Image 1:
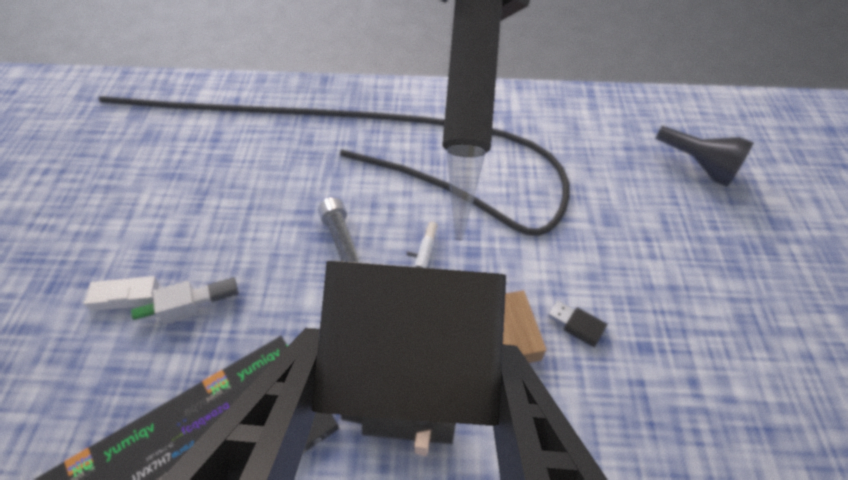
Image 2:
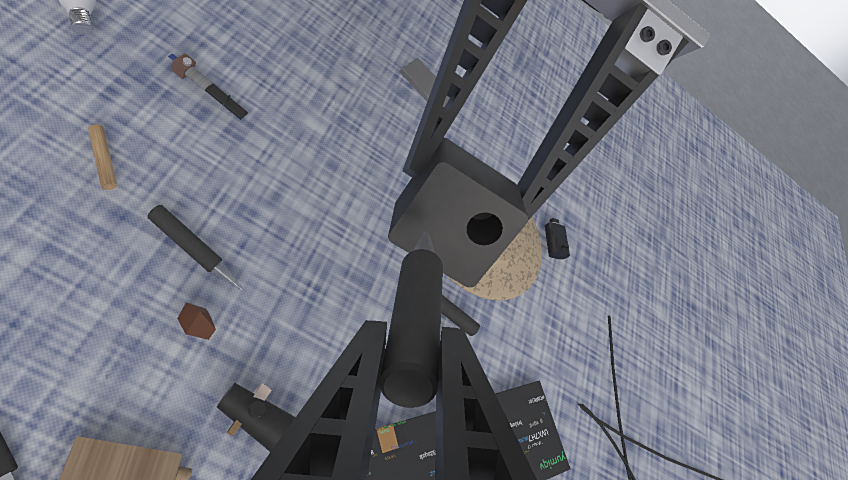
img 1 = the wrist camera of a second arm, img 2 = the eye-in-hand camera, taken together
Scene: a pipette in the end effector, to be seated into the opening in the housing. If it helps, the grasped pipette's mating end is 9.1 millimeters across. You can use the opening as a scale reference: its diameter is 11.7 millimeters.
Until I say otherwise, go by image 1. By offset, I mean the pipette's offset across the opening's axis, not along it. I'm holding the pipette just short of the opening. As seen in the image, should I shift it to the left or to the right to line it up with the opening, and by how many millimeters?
To the left, 16.5 mm
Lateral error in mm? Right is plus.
16.5 mm
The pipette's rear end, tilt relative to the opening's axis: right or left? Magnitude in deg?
1 degree right
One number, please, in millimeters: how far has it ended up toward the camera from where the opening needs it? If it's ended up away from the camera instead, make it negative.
-8.7 mm
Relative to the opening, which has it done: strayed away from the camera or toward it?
away
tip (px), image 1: (458, 239)
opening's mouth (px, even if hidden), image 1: (380, 269)
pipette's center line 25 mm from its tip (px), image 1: (467, 133)
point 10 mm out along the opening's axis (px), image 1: (384, 222)
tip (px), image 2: (426, 233)
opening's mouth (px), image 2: (484, 229)
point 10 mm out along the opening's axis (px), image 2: (486, 242)
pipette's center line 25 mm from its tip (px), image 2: (421, 273)
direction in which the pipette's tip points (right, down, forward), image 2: [0.07, -0.44, 0.90]
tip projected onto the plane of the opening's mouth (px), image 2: (426, 222)
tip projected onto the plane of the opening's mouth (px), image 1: (456, 278)
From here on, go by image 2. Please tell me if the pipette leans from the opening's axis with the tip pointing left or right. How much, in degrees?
1 degree right
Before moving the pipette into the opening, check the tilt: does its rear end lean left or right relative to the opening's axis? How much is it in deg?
1 degree left
